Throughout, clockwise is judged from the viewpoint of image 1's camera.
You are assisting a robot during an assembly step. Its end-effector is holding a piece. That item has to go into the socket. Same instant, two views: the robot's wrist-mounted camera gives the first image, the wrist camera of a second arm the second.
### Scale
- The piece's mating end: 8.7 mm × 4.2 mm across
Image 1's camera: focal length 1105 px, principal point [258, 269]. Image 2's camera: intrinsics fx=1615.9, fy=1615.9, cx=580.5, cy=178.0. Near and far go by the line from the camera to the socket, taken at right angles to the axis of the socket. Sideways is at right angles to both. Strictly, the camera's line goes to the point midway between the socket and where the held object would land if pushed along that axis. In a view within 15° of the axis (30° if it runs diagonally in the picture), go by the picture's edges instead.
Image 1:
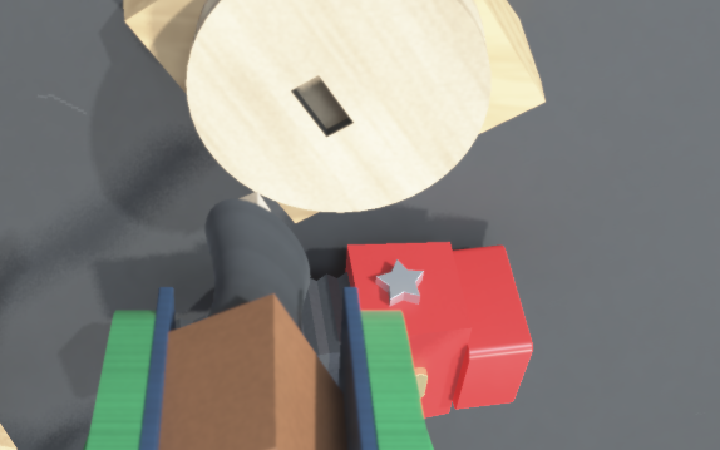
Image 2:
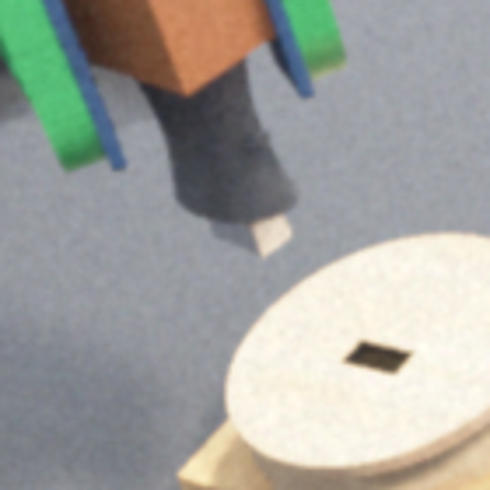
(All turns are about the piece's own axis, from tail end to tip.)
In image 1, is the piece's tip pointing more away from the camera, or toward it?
Away
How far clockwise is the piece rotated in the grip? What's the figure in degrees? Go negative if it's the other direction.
-27
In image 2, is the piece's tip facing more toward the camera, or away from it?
Away
